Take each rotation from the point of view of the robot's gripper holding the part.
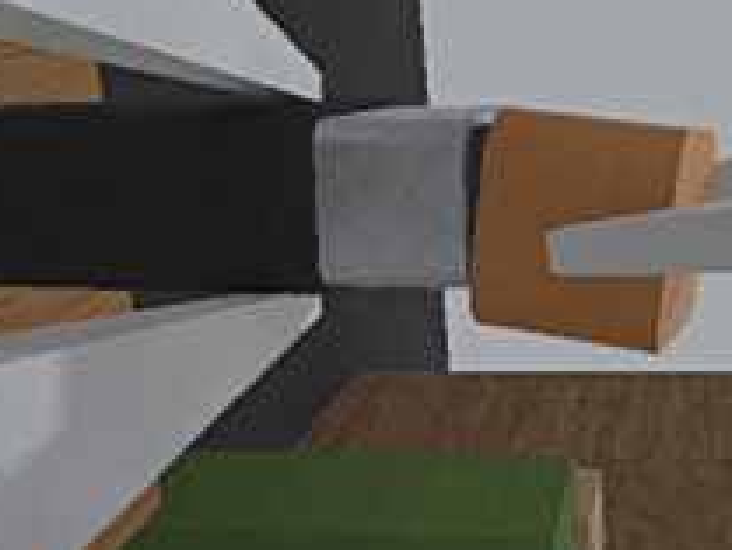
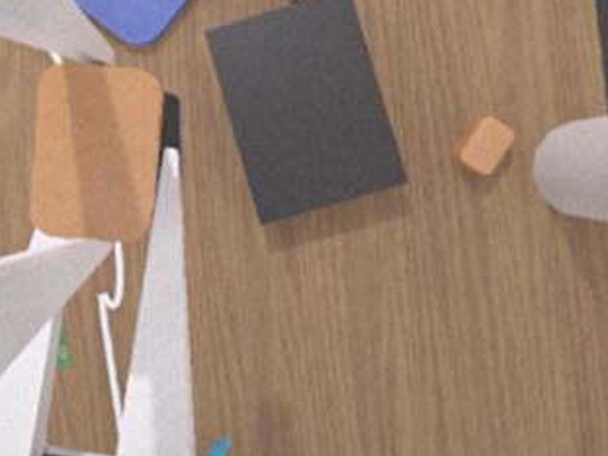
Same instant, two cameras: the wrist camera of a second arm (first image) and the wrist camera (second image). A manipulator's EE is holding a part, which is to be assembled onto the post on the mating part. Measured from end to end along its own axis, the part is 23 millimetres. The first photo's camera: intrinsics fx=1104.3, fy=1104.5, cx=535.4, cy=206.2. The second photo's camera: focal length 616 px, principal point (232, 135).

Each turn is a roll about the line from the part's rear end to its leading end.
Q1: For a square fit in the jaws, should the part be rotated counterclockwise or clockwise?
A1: Counterclockwise
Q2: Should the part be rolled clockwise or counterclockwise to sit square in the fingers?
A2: Counterclockwise
